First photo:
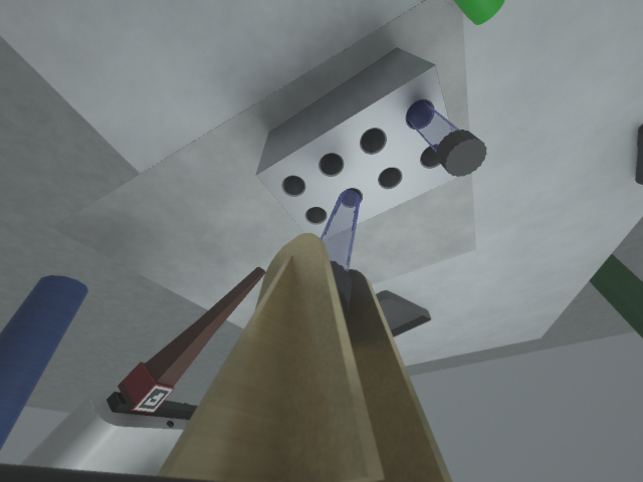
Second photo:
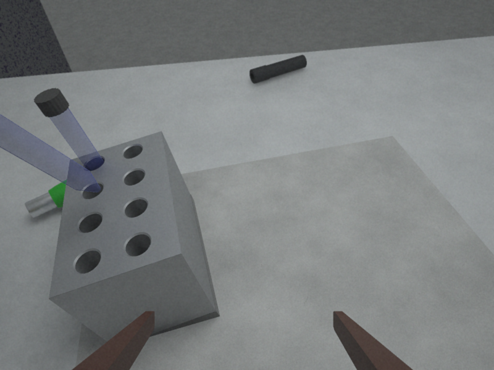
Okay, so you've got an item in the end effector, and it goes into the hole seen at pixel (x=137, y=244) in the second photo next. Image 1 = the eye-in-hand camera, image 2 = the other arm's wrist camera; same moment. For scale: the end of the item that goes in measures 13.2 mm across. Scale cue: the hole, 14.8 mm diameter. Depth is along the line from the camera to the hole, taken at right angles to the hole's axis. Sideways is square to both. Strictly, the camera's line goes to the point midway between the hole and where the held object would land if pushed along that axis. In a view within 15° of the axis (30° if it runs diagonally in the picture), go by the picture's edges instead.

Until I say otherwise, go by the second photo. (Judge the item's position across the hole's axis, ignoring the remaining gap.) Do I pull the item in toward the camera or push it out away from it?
Pull it in toward the camera, 36.2 mm.
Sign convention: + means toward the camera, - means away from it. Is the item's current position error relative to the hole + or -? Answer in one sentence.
The error is -.
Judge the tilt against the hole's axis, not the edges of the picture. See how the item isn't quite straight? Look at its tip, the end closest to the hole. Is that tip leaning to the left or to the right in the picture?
Right
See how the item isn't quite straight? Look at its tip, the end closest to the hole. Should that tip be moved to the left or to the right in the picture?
Left
